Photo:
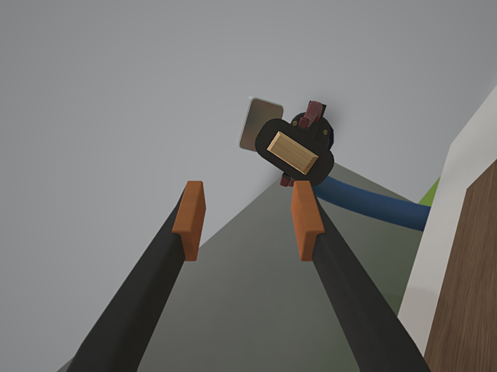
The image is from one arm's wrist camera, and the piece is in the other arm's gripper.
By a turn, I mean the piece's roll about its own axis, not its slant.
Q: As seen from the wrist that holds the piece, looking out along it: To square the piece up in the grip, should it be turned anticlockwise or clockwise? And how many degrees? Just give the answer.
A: 16° clockwise
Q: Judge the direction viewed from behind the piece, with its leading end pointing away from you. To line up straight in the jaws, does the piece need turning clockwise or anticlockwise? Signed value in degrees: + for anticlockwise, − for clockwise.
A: -16
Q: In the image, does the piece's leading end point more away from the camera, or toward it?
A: toward
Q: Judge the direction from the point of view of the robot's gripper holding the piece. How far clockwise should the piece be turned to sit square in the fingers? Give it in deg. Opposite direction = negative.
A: +16
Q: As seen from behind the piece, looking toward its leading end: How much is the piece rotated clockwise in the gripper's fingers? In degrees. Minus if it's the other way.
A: -16
